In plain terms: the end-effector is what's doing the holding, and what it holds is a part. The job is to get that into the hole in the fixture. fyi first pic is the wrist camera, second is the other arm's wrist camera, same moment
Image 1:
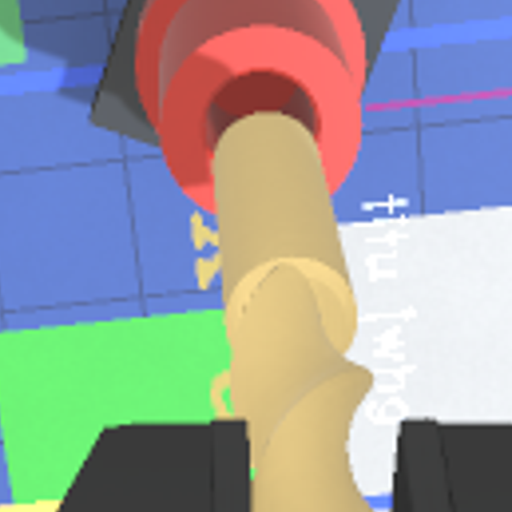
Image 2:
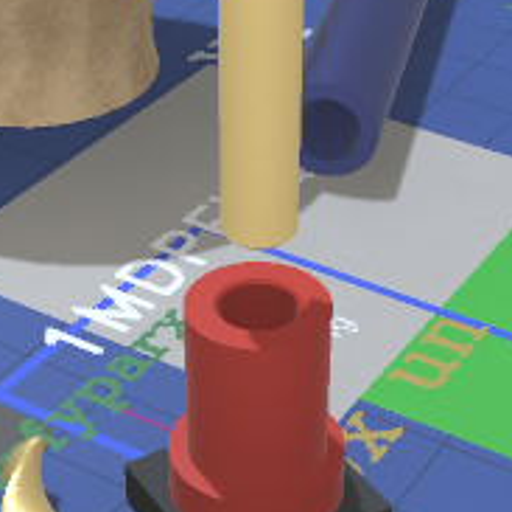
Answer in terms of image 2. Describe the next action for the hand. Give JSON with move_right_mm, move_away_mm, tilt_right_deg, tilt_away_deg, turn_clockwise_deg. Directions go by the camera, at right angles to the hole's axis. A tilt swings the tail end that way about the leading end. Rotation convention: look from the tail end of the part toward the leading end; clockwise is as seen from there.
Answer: {"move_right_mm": -0.1, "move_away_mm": -0.1, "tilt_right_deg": 0, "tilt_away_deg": 0, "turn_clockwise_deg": 0}
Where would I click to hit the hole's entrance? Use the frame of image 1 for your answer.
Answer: (260, 127)
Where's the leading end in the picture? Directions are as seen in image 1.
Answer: (266, 162)
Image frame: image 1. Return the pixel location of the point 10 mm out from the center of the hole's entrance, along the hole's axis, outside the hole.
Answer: (267, 166)
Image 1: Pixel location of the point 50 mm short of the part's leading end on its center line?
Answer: (314, 462)
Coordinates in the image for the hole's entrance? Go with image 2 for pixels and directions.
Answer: (258, 303)
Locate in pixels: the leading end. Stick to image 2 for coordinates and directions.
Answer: (259, 232)
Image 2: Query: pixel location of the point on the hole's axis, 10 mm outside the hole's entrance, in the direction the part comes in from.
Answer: (258, 220)
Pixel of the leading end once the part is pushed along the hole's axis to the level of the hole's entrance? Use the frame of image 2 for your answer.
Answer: (258, 303)
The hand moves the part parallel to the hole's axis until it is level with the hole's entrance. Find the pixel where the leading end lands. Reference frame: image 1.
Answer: (260, 128)
